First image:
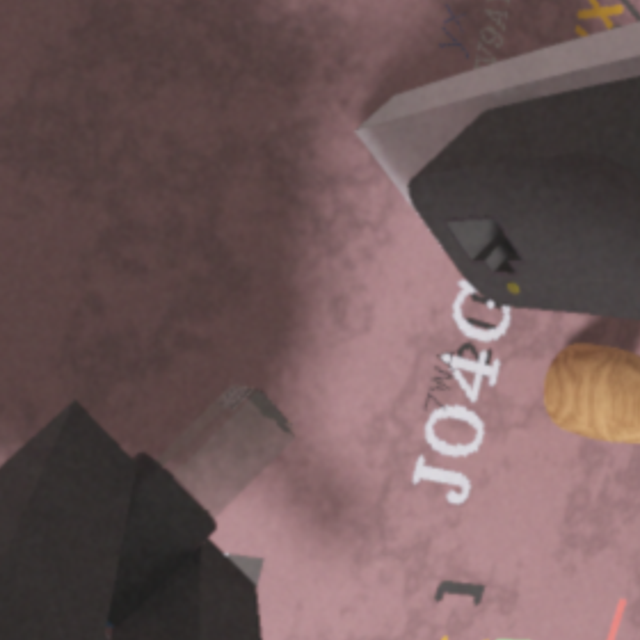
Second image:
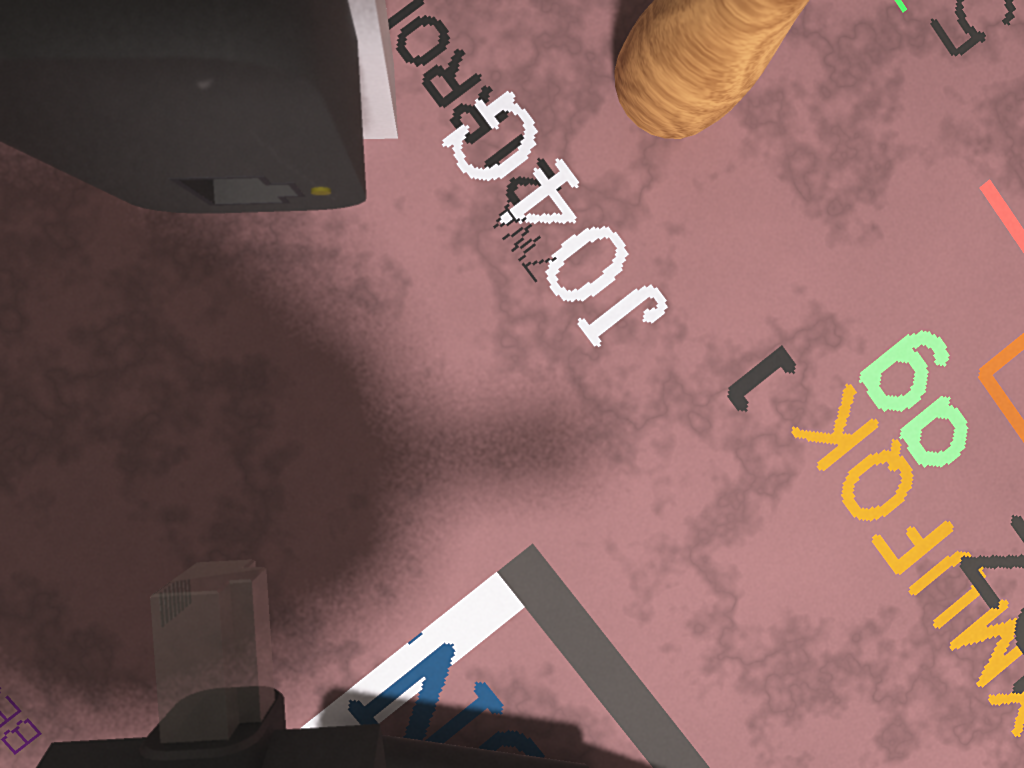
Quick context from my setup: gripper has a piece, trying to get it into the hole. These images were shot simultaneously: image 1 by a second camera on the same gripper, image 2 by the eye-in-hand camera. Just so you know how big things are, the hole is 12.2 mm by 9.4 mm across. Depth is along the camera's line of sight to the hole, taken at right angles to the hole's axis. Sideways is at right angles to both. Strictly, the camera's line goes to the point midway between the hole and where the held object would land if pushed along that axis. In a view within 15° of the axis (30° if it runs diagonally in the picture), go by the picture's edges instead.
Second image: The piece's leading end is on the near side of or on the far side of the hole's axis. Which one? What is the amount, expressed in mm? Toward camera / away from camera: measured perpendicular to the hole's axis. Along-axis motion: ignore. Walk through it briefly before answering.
The second image: tip at (206, 575), hole at (234, 191)
The first image: tip at (263, 404), hole at (483, 240)
Let g be the gap along the axis, d the offset away from the second image's camera, and s the offset to the right in the second image
s ≈ -5.2 mm
In the second image it looks 39.0 mm out along the axis: 0.98 g + 0.2 d + 0.01 s = 39.0
In the first image it looks -5.3 mm across the axis (down is positive): -0.62 d + 0.78 s = -5.3
Solving: g = 39.4 mm, d = 2.0 mm
=> 2.0 mm to the far side
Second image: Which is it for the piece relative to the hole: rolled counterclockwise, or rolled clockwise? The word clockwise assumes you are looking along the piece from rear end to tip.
counterclockwise
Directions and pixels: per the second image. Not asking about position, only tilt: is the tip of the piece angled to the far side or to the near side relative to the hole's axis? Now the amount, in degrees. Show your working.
If it were straight, the piece would be seen about 104° from end-on
It's seen about 104° from end-on
Its rear end leans 104 - 104 = 0°
=> 0 degrees
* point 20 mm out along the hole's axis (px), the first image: (391, 334)
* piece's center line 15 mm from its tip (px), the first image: (179, 486)
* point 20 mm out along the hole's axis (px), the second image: (247, 387)
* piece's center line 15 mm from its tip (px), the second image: (215, 715)
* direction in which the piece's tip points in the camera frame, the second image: [-0.05, -1.00, -0.05]
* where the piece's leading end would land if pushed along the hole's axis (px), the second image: (180, 194)
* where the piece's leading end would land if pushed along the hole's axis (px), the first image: (459, 209)
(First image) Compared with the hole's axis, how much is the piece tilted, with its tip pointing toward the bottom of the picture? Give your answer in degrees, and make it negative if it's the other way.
0
